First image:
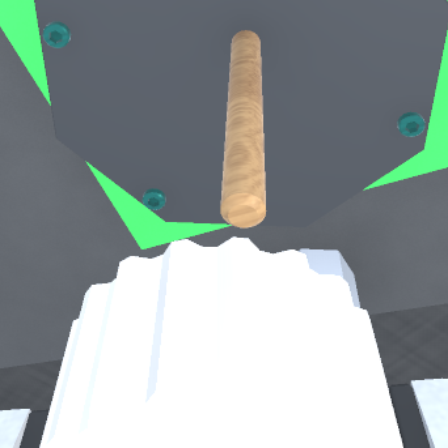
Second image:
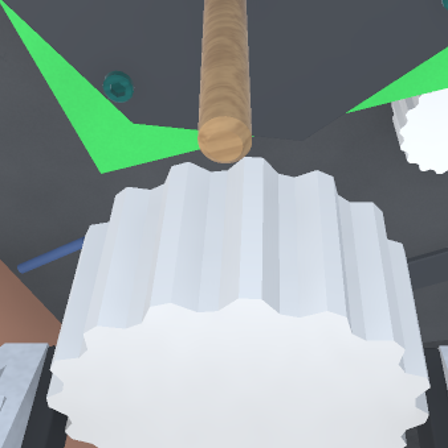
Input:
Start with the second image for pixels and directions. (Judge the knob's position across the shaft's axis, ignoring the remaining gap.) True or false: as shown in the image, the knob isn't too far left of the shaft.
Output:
True
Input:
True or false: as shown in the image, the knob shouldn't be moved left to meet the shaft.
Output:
False
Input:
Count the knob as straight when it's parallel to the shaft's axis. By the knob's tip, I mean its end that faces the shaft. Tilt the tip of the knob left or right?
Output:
Left
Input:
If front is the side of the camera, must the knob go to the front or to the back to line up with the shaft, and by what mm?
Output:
To the front, 1.9 mm.
